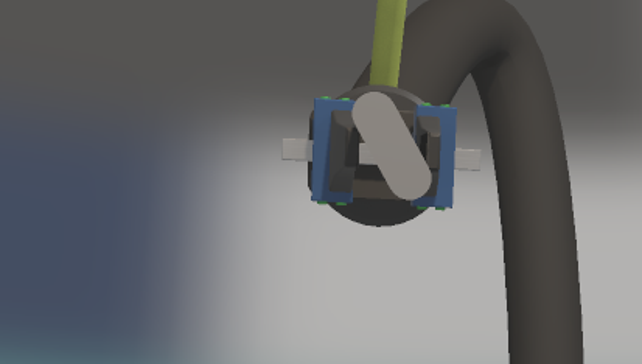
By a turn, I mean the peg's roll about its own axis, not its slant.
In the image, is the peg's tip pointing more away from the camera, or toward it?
toward

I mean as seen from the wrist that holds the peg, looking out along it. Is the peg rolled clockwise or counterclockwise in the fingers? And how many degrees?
clockwise, 31.2°

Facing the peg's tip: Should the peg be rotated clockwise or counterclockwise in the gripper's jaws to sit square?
clockwise
